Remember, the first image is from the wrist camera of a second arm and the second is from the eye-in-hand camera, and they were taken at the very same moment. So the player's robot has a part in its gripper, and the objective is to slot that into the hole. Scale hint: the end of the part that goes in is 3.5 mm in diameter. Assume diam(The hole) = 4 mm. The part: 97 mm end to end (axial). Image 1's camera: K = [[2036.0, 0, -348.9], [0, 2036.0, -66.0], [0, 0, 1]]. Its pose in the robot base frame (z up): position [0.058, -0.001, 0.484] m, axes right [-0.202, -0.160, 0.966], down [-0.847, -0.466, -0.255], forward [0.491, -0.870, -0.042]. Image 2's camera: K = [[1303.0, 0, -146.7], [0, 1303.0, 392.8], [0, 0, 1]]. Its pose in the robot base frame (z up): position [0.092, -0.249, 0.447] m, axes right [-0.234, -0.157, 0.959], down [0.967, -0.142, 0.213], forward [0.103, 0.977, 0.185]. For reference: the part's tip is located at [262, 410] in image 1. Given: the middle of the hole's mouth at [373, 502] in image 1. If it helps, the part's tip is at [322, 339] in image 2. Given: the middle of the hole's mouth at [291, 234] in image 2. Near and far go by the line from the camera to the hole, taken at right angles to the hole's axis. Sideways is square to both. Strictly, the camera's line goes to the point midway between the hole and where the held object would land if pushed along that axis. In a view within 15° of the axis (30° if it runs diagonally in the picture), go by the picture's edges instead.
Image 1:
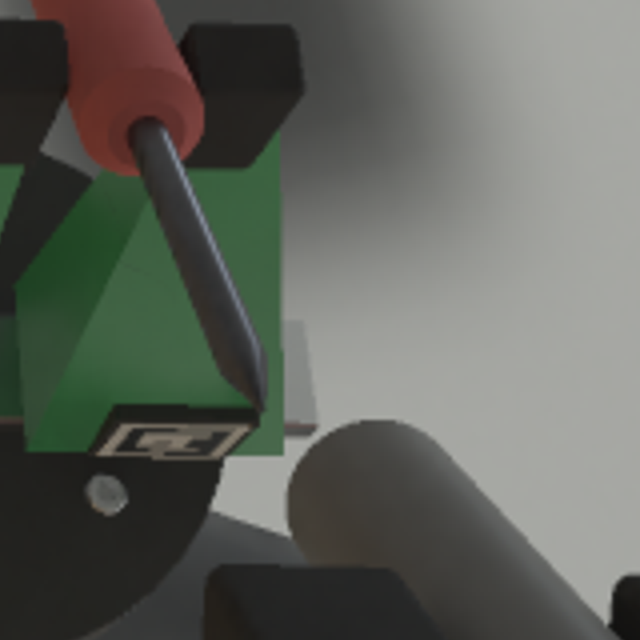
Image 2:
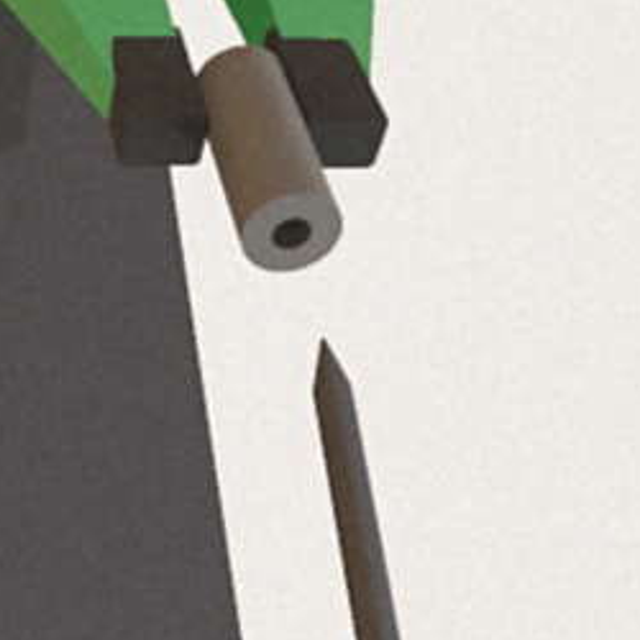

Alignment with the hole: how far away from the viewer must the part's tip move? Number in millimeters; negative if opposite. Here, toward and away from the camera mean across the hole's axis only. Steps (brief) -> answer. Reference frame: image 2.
Image 2: leading end at [322, 339], hole at [291, 234]
Image 1: leading end at [262, 410], hole at [373, 502]
Let g be the gap along the axis, d the offset away from image 2's camera, and s the offset to the right in image 2
s ≈ -0.6 mm
In image 2 it looks 9.9 mm out along the axis: 0.66 g + 0.75 d = 9.9
In image 1 it looks -1.9 mm across the axis (right is positive): 0.93 d + 0.38 s = -1.9
Solving: g = 17.0 mm, d = -1.8 mm
Final answer: +1.8
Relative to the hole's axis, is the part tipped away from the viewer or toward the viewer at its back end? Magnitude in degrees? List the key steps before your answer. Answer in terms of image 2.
If it were straight, the part would be seen about 46° from end-on
It's seen about 60° from end-on
Its back end leans 60 - 46 = 14° away from the viewer, so its leading end points toward the viewer
Final answer: 14 degrees away
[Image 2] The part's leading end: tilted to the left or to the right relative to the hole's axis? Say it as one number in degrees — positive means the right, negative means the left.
+8
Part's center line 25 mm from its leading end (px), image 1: [177, 207]
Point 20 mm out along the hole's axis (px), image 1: [272, 375]
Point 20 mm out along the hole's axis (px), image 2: [342, 371]
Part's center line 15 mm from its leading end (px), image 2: [350, 489]
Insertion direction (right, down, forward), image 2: [0.01, -0.71, 0.71]
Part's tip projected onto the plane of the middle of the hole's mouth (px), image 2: [281, 222]
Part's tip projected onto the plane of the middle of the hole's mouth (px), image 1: [347, 524]
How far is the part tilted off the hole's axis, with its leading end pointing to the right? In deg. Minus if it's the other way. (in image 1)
-10
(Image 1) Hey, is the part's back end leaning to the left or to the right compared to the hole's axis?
Right
